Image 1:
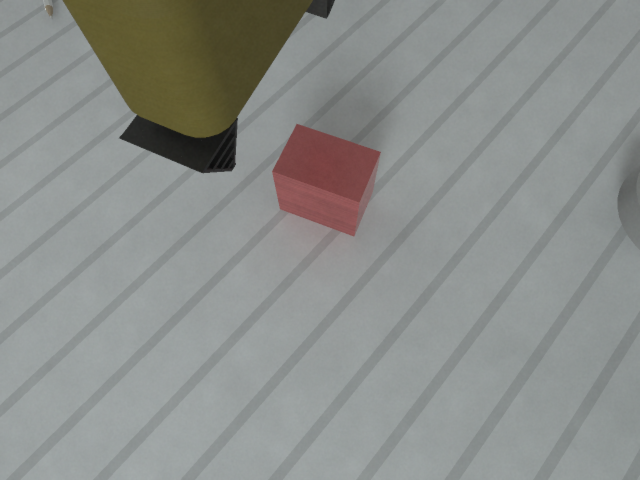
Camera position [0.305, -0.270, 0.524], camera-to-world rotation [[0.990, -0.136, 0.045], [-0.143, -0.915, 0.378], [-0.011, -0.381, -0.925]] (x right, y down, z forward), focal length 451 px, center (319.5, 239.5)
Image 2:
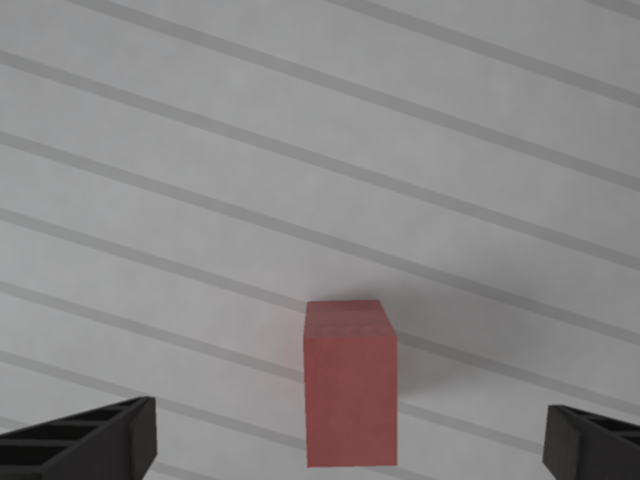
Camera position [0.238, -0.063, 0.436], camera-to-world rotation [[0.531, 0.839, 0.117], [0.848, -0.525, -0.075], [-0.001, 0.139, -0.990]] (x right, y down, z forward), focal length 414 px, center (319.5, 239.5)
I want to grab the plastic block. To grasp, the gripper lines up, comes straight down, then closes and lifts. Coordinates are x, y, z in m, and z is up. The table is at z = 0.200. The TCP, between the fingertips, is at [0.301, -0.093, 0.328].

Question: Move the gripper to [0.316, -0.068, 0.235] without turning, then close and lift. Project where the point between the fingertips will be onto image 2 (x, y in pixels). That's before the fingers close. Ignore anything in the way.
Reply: [394, 319]

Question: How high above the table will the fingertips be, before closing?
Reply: 0.035 m

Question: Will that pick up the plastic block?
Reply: Yes.

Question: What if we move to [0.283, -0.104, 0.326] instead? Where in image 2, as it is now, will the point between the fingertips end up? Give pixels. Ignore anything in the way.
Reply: [283, 394]

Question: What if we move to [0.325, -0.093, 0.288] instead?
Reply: [376, 417]
